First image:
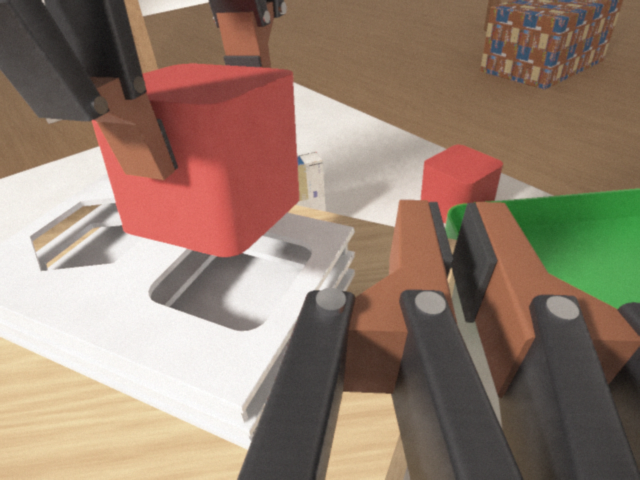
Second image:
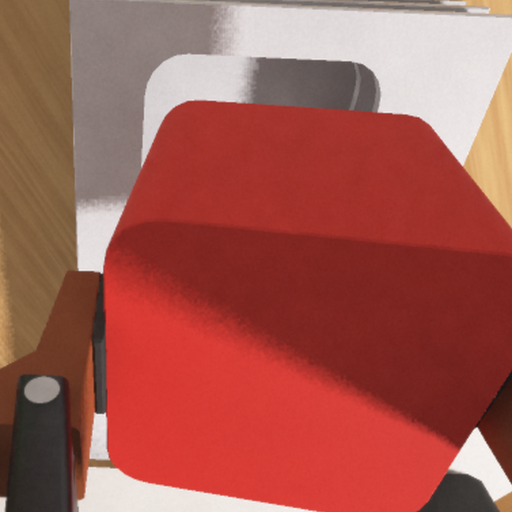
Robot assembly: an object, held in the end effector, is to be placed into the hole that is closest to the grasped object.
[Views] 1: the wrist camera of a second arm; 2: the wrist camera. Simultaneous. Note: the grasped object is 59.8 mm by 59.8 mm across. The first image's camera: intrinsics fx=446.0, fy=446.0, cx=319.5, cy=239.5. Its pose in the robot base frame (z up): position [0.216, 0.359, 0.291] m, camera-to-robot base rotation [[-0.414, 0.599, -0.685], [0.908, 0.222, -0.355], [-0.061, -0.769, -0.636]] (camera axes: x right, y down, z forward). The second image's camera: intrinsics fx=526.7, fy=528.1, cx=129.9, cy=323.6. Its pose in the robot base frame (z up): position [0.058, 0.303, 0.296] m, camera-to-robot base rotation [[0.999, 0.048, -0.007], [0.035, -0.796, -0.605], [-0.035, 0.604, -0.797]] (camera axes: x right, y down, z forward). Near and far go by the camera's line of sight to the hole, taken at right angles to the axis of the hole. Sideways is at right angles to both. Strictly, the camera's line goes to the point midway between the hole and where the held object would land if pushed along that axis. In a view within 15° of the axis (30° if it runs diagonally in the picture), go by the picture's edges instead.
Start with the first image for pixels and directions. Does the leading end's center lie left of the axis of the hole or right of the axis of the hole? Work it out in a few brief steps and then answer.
Leading end at [216, 212], hole at [232, 269]
Gap along the axis ≈ 35.7 mm
Pushed straight in, it lands at [231, 270]
Its miss has a component of 1.8 px left
Scale that way ≈ 2.06 px/mm
Offset = 1.8 / 2.06 = 0.9 mm
Answer: Left
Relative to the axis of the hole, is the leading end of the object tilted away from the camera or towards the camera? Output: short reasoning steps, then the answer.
Leading end at [216, 212]
50 mm back along its center line: [197, 97]
If it were straight, that would be at [188, 103]
The difference has a component of 6.2 px away from the camera
At about 0.98 px/mm, that's 6.2 / 0.98 = 6.3 mm
Its tail end leans asin(6.3 / 50) = 7° that way, so its leading end points towards the camera
Answer: Towards
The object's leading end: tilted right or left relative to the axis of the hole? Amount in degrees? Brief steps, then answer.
Leading end at [216, 212]
50 mm back along its center line: [197, 97]
If it were straight, that would be at [188, 103]
The difference has a component of 10.8 px right
At about 2.7 px/mm, that's 10.8 / 2.7 = 4.0 mm
Its tail end leans asin(4.0 / 50) = 5° that way, so its leading end points left
Answer: 5 deg left
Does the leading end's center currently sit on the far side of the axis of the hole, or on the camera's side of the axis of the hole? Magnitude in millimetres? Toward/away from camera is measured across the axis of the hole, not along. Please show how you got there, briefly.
The first image: leading end at [216, 212], hole at [232, 269]
The second image: leading end at [273, 232], hole at [248, 176]
Let g be the gap along the axis, d the offset away from the first image's camera, and s the offset to the right in the first image
s ≈ -0.9 mm
In the first image it looks 26.4 mm out along the axis: 0.75 g + 0.66 d = 26.4
In the second image it looks 0.9 mm across the axis (right is positive): -0.97 d - 0.24 s = 0.9
Solving: g = 35.8 mm, d = -0.7 mm
Answer: 0.7 mm to the camera's side
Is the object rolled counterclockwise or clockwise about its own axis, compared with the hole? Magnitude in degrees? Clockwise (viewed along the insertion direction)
1 deg counterclockwise
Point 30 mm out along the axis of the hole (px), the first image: [220, 221]
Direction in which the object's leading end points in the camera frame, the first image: [0.02, 0.86, 0.52]
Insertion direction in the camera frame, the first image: [0.06, 0.77, 0.64]
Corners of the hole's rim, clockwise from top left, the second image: [146, 52], [392, 63], [328, 273], [136, 264]
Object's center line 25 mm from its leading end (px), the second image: [276, 290]
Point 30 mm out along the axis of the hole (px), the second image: [265, 221]
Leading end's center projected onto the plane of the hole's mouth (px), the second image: [252, 177]
